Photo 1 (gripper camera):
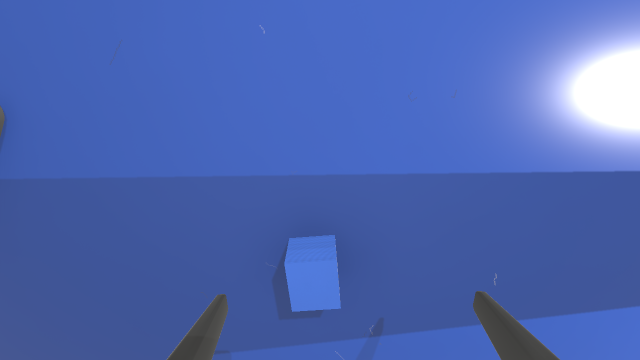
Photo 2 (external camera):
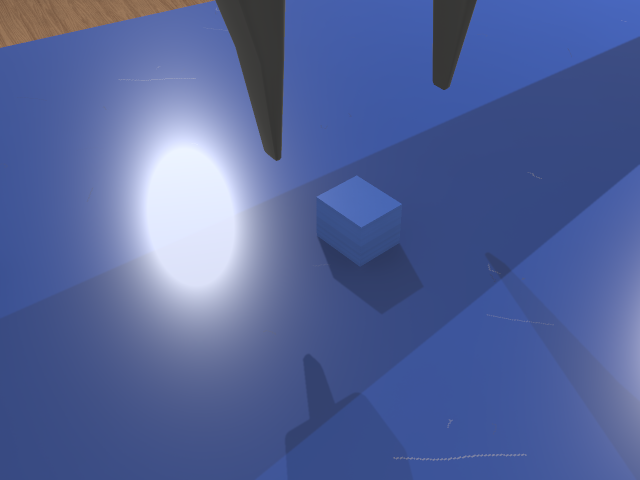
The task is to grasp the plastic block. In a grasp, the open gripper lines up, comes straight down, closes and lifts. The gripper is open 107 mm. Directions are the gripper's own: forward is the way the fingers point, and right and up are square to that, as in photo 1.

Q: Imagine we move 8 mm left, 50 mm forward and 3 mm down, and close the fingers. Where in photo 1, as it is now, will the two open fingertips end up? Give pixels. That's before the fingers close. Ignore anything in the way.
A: (240, 244) and (419, 242)

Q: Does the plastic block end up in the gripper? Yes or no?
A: Yes

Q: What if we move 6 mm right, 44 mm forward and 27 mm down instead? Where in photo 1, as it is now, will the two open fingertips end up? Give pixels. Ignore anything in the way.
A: (264, 282) and (441, 280)

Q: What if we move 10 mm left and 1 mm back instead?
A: (202, 304) and (450, 301)
